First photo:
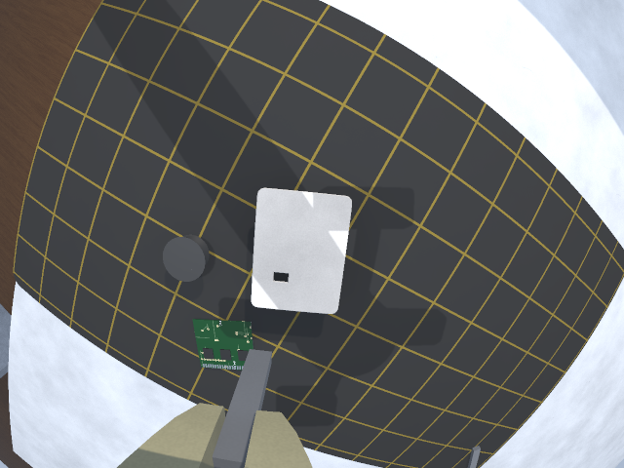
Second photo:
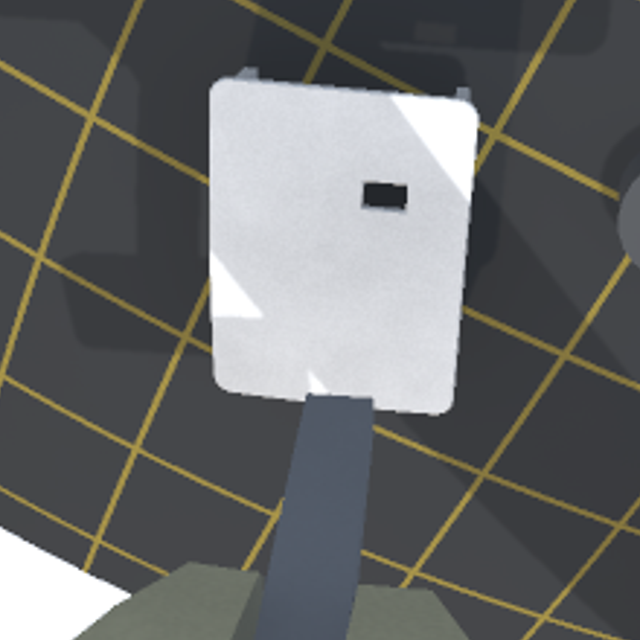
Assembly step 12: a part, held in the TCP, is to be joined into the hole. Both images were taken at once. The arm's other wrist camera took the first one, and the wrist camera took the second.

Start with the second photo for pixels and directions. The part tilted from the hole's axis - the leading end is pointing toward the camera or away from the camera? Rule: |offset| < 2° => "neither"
neither
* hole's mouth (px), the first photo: (280, 277)
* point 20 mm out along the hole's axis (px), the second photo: (374, 236)
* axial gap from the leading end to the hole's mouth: 80 mm
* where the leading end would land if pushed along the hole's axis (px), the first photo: (277, 281)
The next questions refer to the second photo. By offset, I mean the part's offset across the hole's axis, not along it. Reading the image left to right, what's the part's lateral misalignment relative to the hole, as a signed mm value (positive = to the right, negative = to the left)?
+1 mm
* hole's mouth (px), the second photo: (384, 197)
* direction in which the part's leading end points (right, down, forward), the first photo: [0.01, -0.20, 0.98]
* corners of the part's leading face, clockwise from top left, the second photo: (306, 393), (374, 397), (373, 431), (307, 426)
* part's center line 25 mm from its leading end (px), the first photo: (248, 398)
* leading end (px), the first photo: (260, 356)
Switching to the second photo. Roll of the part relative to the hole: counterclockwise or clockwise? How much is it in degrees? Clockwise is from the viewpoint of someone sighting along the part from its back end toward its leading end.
counterclockwise, 1°
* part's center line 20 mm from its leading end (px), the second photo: (323, 515)
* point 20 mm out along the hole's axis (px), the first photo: (278, 290)
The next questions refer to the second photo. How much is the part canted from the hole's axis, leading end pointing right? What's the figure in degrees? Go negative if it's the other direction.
-2
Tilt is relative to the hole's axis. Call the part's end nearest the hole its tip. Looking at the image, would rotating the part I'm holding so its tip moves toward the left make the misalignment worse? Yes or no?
Yes
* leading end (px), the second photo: (340, 412)
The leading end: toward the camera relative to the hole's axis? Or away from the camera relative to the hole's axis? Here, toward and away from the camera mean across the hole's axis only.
toward
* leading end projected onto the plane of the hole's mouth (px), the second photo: (393, 186)
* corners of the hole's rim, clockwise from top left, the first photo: (273, 272), (288, 273), (287, 282), (273, 281)
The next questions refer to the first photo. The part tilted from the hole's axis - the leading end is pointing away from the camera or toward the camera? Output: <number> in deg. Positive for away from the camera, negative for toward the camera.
+1
